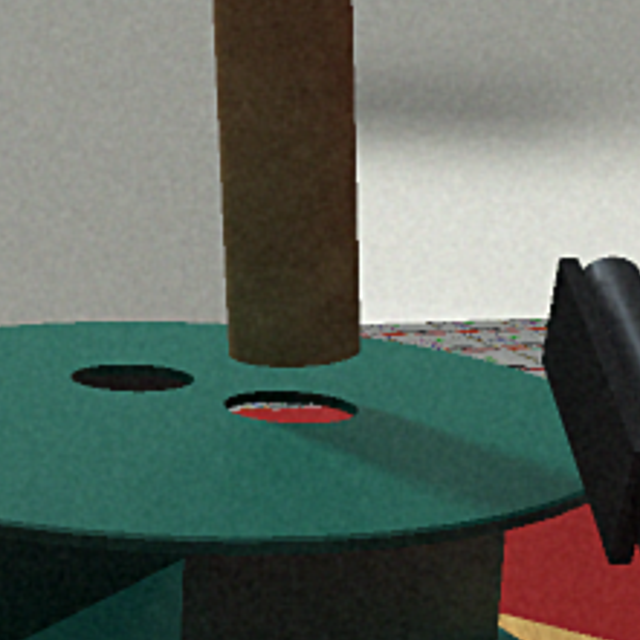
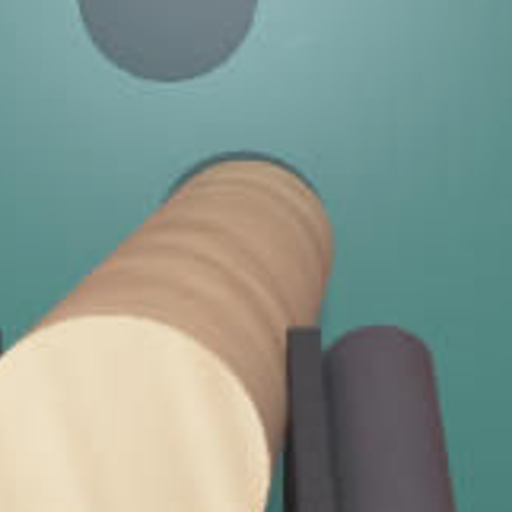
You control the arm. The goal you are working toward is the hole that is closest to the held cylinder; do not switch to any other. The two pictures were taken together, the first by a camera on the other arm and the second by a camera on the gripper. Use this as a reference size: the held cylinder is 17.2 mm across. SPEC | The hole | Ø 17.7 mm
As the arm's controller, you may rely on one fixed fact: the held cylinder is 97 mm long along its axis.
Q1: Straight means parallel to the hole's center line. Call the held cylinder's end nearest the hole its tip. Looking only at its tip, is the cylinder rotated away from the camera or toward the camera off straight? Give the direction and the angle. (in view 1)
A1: Away from the camera, 3°
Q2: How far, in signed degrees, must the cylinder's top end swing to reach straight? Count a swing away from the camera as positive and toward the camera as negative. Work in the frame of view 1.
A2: +3°
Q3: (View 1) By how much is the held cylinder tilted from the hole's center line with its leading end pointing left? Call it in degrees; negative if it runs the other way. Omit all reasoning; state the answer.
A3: -5
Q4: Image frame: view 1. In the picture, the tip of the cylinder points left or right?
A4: right
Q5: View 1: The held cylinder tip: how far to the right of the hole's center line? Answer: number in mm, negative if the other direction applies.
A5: 0
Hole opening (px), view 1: (290, 406)
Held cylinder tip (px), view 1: (294, 350)
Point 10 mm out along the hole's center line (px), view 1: (294, 331)
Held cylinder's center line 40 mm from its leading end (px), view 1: (283, 38)
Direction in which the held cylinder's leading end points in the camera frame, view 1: [0.05, 0.98, 0.20]
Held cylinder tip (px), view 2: (245, 248)
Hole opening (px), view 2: (241, 238)
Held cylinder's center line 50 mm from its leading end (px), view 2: (194, 331)
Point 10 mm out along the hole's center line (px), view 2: (243, 252)
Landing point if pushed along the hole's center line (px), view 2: (243, 238)
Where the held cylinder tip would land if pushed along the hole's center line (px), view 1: (291, 406)
